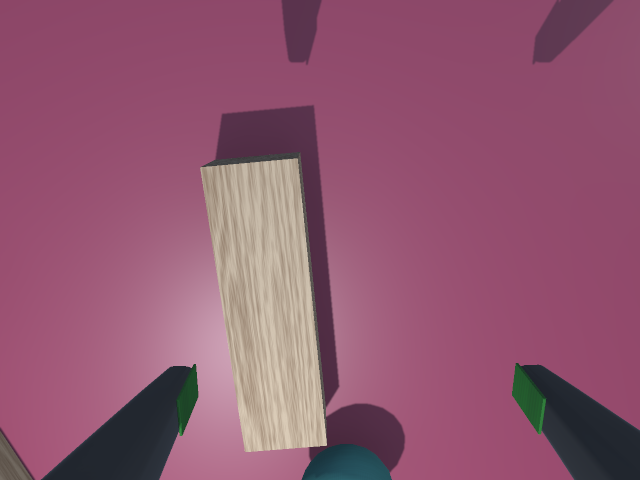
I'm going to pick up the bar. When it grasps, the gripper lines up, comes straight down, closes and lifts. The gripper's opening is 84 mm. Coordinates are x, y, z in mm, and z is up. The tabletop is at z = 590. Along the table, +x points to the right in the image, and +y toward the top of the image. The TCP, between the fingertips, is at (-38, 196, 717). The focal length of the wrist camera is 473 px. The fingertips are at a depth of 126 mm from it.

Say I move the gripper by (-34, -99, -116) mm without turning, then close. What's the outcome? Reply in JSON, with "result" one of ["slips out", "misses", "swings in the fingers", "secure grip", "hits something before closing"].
{"result": "secure grip"}
